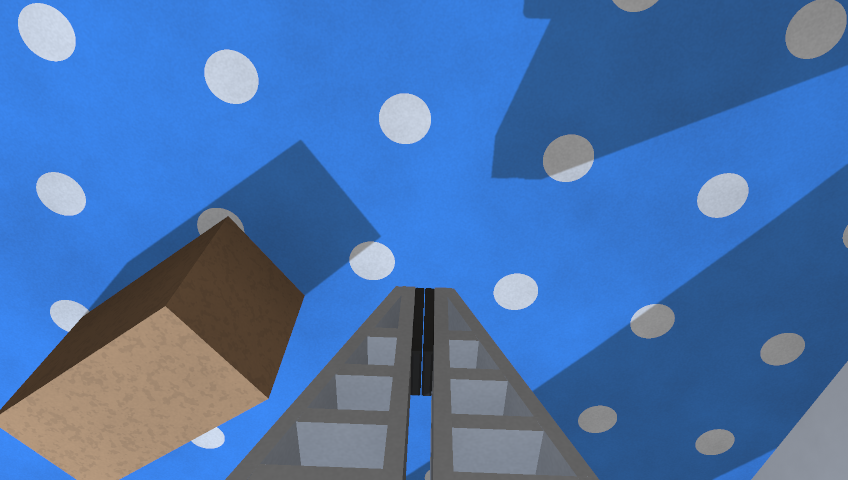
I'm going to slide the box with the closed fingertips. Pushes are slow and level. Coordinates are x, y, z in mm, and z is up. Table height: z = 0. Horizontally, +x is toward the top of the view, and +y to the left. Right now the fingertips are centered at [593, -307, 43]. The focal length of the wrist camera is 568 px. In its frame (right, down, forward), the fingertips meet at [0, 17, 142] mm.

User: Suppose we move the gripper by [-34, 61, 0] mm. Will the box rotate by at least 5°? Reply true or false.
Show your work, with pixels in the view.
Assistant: The push goes from [424, 307] to [208, 401].
In the view, it goes mostly left.
The center of mass is at [162, 352]. Projected to the push's height, it's at [133, 398].
The push's line passes below the center of mass.
Pushing left, below the center of mass, turns it clockwise.
Answer: true
